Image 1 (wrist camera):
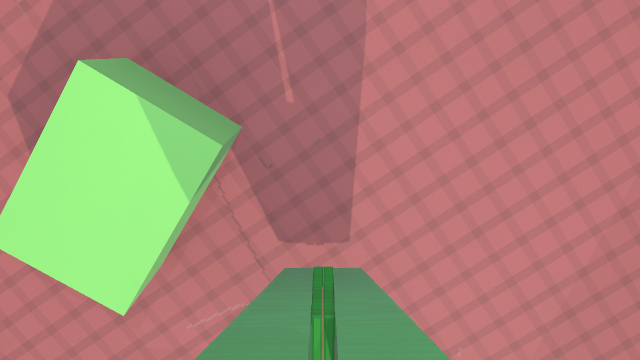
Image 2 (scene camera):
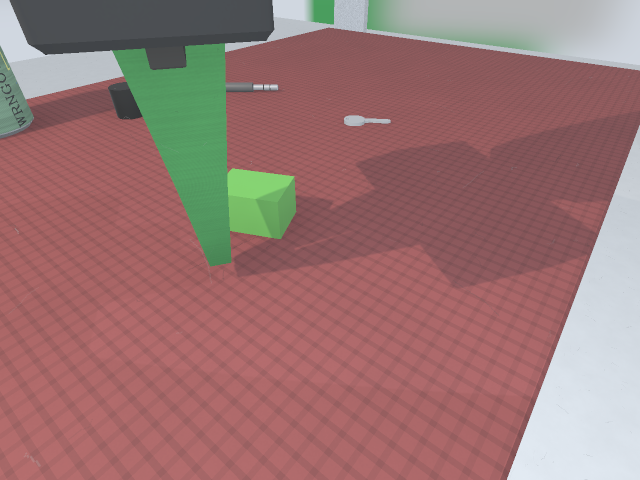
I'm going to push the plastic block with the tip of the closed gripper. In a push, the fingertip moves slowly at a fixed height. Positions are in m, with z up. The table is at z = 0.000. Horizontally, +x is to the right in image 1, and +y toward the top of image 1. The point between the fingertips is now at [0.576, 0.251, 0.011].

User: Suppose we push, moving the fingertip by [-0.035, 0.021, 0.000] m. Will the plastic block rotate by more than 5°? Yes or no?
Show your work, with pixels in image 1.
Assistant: The push goes from [323, 286] to [168, 201].
In image 1, it goes mostly left.
The center of mass is at [125, 179].
The push's line passes through the center of mass.
Pushing left, through the center of mass, slides it with almost no turn.
Answer: No
